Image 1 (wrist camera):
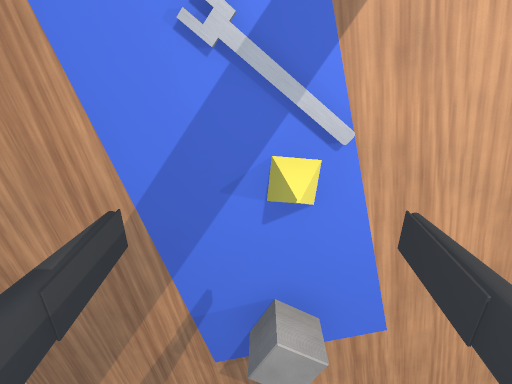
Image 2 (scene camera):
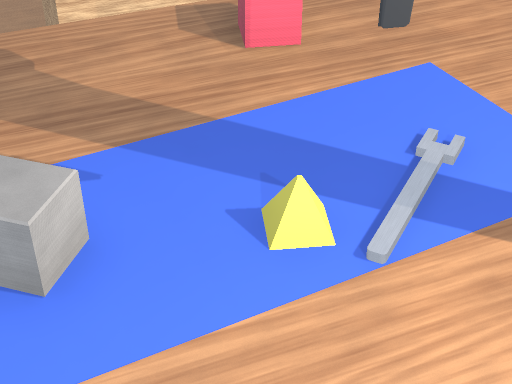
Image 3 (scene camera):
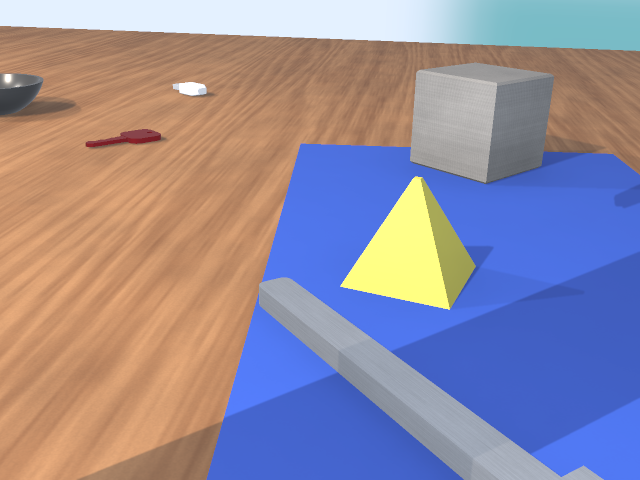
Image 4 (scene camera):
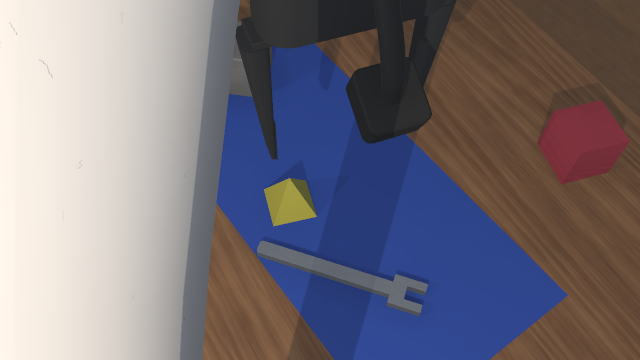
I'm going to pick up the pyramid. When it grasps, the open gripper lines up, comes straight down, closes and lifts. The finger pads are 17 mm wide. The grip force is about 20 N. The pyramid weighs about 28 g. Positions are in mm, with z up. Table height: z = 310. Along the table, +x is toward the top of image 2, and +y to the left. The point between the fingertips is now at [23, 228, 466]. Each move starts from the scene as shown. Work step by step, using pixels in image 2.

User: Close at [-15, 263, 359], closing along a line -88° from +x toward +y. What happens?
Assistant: Open fingertips: [219, 170] and [383, 166]
Their height above the table: 49 mm
Way in: clear.
Between the pads: nothing. They close 6 mm short of it.
Answer: The fingers miss it, and close on air.

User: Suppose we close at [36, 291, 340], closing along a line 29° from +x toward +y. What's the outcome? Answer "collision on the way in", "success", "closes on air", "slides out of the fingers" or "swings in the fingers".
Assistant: Open fingertips: [224, 116] and [298, 187]
Their height above the table: 30 mm
Way in: a finger hits the pyramid at [296, 175].
Answer: collision on the way in
